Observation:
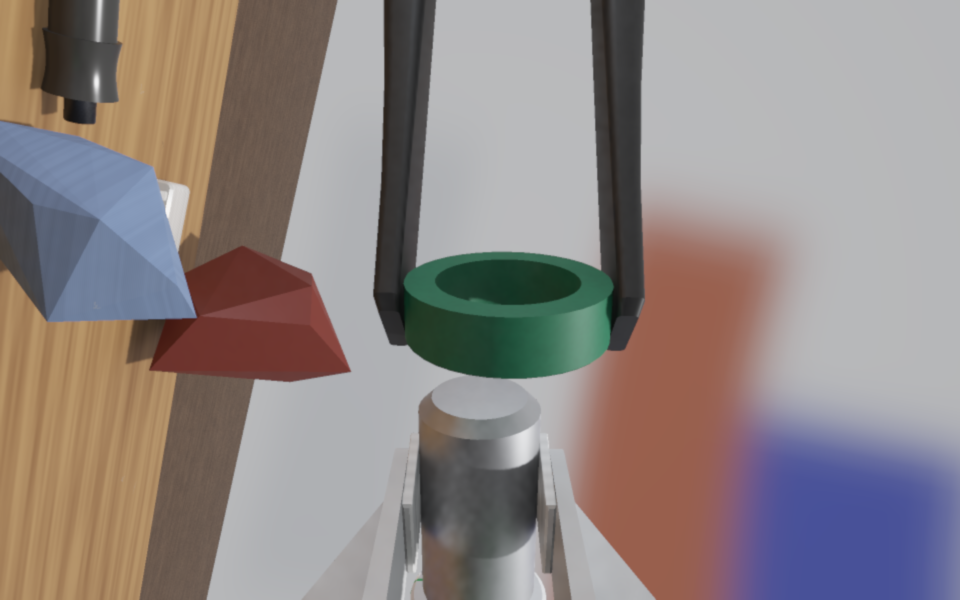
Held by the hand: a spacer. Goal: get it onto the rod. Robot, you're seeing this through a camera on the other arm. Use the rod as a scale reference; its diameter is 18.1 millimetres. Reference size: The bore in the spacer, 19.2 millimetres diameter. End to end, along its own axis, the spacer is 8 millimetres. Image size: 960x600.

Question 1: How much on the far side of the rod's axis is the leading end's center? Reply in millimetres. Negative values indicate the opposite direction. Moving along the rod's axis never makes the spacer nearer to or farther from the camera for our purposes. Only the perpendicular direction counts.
-4.5

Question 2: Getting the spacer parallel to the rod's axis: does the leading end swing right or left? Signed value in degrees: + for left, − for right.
0

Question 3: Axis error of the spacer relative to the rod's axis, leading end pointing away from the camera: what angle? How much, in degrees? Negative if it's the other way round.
0
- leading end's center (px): (506, 335)
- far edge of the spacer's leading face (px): (505, 301)
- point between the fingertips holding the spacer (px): (506, 331)
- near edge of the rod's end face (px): (478, 419)
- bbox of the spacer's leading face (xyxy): [405, 301, 609, 380]
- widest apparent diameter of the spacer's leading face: 204 px
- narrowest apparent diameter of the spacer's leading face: 78 px
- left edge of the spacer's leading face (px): (406, 333)
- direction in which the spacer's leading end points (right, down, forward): [0.00, 0.94, 0.34]
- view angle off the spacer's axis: 67°
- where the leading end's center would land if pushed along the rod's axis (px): (505, 411)
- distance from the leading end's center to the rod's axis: 5.8 mm
